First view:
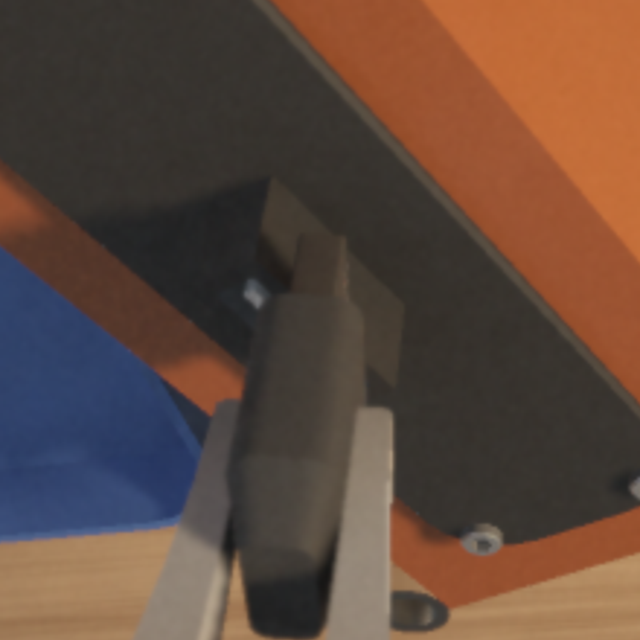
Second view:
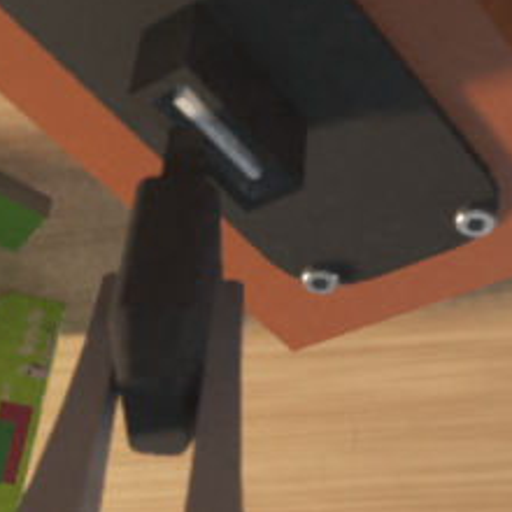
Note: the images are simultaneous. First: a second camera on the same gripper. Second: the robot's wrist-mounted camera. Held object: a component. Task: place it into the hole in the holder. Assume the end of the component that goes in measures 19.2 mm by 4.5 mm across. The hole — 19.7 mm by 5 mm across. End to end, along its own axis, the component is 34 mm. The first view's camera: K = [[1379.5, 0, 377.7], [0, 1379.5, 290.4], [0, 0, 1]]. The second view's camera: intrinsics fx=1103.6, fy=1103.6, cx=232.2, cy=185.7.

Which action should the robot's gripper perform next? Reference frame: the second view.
Roll the component 36° counterclockwise, as seen from its back end. Move the component 2.6 mm right and 7.2 mm toward the camera. Then guide it straight in.
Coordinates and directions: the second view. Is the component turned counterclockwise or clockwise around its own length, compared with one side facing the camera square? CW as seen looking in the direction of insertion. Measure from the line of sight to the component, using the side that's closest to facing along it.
Counterclockwise
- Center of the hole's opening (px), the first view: (295, 341)
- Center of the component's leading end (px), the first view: (326, 300)
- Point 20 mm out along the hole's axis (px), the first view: (268, 501)
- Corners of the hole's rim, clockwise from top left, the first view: (215, 295), (252, 277), (371, 385), (335, 400)
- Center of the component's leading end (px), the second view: (190, 182)
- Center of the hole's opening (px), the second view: (218, 144)
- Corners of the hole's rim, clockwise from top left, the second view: (149, 101), (183, 83), (282, 185), (250, 199)
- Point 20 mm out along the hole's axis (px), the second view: (200, 275)
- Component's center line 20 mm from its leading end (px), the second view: (170, 312)
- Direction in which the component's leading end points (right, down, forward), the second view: [0.09, -0.73, 0.68]
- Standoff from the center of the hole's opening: 0.1 mm
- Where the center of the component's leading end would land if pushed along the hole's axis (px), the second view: (191, 181)
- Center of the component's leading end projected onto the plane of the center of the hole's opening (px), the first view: (326, 299)
